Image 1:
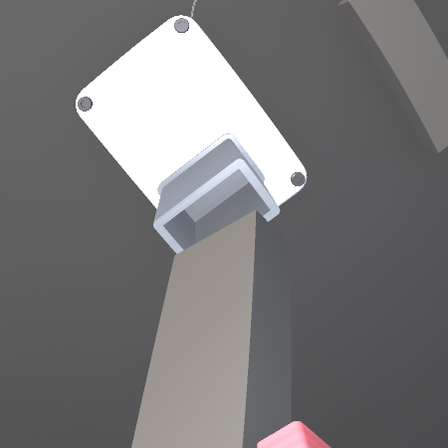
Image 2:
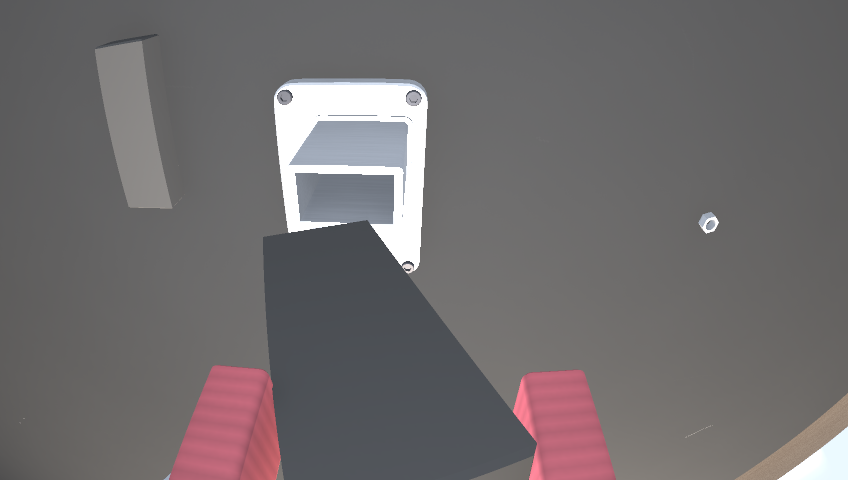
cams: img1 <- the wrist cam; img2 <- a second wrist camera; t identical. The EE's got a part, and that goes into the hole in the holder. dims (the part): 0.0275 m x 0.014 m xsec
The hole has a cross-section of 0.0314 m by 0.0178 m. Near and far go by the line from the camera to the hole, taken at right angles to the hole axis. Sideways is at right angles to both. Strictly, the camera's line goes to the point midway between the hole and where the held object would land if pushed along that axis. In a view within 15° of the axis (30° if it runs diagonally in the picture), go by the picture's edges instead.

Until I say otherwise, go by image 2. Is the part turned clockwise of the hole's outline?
No.
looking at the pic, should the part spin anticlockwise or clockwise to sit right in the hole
clockwise
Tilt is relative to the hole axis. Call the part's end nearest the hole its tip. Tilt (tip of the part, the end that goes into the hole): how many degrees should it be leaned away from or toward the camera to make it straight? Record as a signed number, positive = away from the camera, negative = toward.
-18°
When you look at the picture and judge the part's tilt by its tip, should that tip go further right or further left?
The tip should go further right.
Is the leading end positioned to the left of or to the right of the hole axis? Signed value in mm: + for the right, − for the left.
-2
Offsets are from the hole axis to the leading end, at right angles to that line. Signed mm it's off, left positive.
2 mm
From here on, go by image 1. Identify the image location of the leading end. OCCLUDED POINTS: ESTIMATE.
[230, 247]
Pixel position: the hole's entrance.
[216, 217]
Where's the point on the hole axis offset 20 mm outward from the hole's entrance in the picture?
[220, 240]
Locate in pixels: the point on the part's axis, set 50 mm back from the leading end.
[210, 426]
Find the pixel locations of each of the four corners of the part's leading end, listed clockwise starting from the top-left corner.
[179, 253], [255, 210], [283, 240], [208, 278]
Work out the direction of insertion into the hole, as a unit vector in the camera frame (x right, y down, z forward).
[-0.02, -0.30, 0.95]
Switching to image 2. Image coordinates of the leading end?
[318, 252]
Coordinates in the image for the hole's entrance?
[344, 199]
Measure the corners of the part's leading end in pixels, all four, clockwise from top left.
[266, 238], [363, 222], [367, 264], [274, 281]
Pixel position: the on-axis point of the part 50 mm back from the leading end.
[359, 365]
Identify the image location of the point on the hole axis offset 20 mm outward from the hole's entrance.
[334, 233]
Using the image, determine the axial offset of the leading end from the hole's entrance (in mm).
29 mm
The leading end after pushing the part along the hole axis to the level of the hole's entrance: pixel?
[336, 199]
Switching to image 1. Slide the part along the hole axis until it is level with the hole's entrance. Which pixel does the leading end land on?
[222, 213]
